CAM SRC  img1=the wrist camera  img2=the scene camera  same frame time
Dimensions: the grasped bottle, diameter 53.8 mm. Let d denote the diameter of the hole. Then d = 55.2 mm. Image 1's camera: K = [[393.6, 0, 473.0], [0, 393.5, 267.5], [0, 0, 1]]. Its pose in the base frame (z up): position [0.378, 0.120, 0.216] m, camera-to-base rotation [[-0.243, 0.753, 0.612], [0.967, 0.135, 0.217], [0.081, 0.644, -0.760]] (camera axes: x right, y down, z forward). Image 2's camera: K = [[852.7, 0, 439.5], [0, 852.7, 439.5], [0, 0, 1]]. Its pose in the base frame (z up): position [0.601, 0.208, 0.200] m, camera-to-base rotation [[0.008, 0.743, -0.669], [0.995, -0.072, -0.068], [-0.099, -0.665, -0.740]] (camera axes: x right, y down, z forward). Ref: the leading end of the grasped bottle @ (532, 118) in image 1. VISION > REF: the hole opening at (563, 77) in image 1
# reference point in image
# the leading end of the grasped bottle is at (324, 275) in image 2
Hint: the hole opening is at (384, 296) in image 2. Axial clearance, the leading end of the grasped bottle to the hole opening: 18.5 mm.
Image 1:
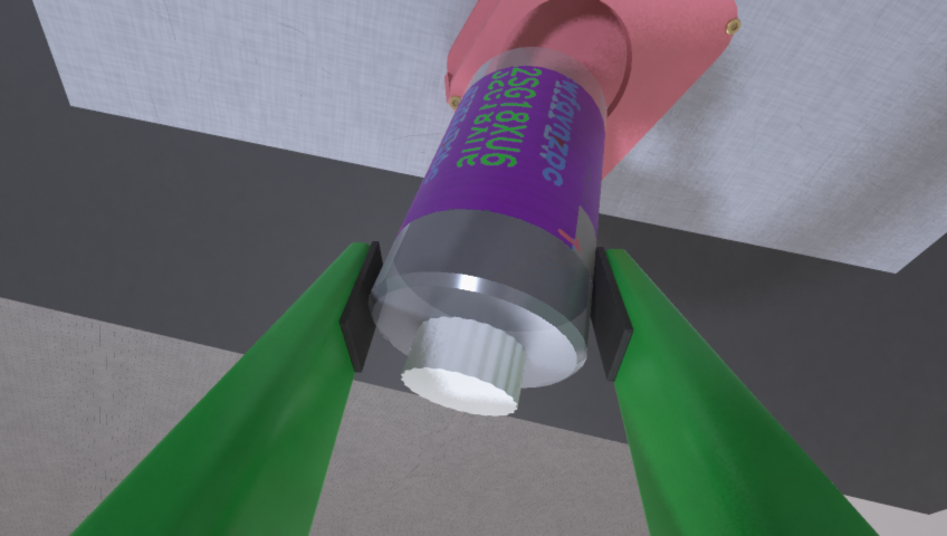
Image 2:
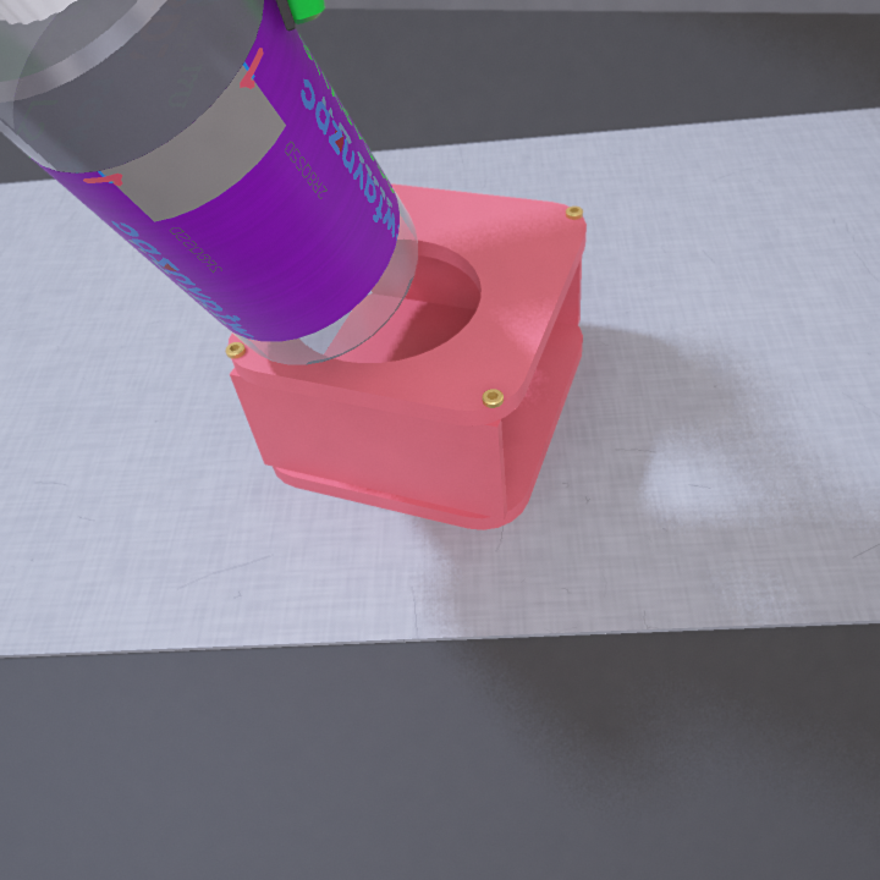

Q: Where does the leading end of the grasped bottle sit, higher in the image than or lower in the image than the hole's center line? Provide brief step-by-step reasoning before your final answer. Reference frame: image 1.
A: Leading end at (532, 118), hole at (563, 77)
Gap along the axis ≈ 18.5 mm
Pushed straight in, it lands at (523, 102)
Its miss has a component of 24.0 px toward the bottom of the picture
Scale that way ≈ 2.6 px/mm
Offset = 24.0 / 2.6 = 9.2 mm
Answer: lower

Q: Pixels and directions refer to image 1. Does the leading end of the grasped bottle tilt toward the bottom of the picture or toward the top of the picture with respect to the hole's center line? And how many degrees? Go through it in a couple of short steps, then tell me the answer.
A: Leading end at (532, 118)
50 mm back along its center line: (507, 212)
If it were straight, that would be at (566, 181)
The difference has a component of 35.6 px toward the bottom of the picture
At about 3.01 px/mm, that's 35.6 / 3.01 = 11.8 mm
Its back end leans asin(11.8 / 50) = 14° that way, so its leading end points toward the top of the picture
Answer: 14° up

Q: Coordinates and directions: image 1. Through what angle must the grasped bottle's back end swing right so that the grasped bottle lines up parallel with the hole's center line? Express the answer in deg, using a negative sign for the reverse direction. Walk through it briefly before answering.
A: Leading end at (532, 118)
50 mm back along its center line: (507, 212)
If it were straight, that would be at (566, 181)
The difference has a component of 52.7 px left
At about 3.35 px/mm, that's 52.7 / 3.35 = 15.7 mm
Its back end leans asin(15.7 / 50) = 18° that way, so its leading end points right
Answer: 18
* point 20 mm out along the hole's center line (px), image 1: (577, 92)
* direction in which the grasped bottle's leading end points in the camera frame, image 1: [0.24, -0.79, 0.57]
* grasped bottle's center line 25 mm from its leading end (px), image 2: (275, 217)
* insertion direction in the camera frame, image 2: [0.10, 0.67, 0.74]
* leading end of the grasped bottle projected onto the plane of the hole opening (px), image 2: (337, 329)

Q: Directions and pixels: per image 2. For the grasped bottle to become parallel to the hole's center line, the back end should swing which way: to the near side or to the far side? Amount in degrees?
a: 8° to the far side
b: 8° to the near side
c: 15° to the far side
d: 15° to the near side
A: c

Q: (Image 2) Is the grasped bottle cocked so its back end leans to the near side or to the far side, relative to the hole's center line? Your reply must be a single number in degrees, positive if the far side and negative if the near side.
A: -15

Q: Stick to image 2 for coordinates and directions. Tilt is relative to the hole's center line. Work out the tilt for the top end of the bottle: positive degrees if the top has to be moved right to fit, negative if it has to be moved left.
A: +17°

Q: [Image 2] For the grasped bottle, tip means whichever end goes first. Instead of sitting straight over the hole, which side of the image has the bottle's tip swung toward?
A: Right
